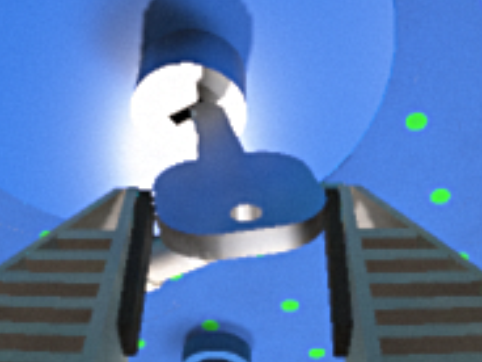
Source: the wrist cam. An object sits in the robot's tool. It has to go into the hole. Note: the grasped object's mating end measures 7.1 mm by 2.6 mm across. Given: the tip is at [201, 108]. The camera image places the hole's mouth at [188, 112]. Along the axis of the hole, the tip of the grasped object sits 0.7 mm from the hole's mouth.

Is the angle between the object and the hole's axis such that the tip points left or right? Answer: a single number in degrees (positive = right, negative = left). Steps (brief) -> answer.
Tip at [201, 108]
30 mm back along its center line: [230, 184]
If it were straight, that would be at [191, 228]
The difference has a component of 34.1 px right
At about 6.92 px/mm, that's 34.1 / 6.92 = 4.9 mm
Its back end leans asin(4.9 / 30) = 9° that way, so its tip points left
=> -9

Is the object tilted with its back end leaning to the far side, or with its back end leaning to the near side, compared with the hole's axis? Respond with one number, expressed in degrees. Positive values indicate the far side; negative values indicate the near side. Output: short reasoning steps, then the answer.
Tip at [201, 108]
30 mm back along its center line: [230, 184]
If it were straight, that would be at [191, 228]
The difference has a component of 40.2 px to the near side
At about 5.07 px/mm, that's 40.2 / 5.07 = 7.9 mm
Its back end leans asin(7.9 / 30) = 15° that way, so its tip points to the far side
=> -15

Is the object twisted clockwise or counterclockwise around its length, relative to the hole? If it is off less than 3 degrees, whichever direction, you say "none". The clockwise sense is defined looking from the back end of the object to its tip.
clockwise
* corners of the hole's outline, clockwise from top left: [165, 115], [201, 97], [211, 109], [175, 127]
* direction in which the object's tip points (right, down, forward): [-0.09, -0.46, 0.88]
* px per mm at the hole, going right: 5.6
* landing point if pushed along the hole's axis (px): [201, 106]
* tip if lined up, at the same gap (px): [188, 115]
